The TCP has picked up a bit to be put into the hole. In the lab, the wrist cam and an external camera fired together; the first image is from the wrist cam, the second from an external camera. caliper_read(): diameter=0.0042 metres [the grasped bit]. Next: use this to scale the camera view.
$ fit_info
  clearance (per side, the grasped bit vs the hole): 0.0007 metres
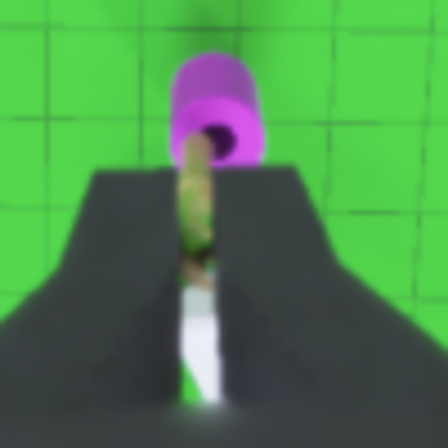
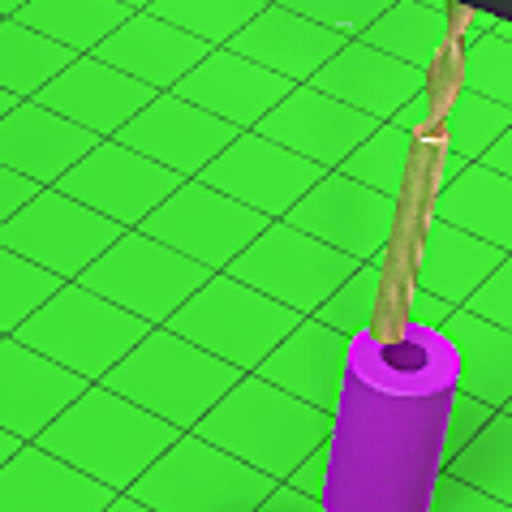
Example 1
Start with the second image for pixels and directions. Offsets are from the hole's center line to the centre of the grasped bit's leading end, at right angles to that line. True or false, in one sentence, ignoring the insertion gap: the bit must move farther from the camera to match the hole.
False, it must not move farther from the camera.

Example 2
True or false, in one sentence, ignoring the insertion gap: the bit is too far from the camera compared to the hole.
True, it is too far from the camera.

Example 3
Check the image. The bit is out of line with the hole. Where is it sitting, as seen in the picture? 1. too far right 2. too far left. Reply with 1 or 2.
2

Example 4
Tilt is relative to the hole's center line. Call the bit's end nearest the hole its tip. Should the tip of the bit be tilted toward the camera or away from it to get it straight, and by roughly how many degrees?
Away from the camera, 5°

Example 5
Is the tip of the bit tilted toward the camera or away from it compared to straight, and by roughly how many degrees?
Toward the camera, 5°

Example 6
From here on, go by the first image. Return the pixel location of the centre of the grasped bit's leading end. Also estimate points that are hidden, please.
[196, 146]

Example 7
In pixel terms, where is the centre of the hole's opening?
[217, 142]

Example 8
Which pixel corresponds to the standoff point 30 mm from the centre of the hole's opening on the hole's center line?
[222, 217]

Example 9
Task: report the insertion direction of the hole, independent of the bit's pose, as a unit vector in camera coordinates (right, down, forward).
[0.05, -0.32, 0.95]

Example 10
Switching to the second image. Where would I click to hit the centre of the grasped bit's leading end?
[385, 336]

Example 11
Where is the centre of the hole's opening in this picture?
[404, 356]

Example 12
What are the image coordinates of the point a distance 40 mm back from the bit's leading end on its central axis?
[454, 32]

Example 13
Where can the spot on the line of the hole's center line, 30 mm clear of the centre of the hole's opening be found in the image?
[446, 148]

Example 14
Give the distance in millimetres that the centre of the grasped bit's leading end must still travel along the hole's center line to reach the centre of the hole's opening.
1.6 mm

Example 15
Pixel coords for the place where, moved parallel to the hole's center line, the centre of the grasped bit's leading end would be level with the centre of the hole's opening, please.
[383, 346]

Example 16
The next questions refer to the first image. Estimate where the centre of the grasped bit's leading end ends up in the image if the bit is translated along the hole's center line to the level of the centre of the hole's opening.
[196, 143]

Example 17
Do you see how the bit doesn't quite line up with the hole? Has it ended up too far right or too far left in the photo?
It's ended up too far left.

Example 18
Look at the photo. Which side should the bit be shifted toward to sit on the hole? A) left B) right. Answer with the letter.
B

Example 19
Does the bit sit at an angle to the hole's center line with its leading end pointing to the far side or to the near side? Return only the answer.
far side

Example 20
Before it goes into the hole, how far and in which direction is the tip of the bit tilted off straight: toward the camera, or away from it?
6° away from the camera
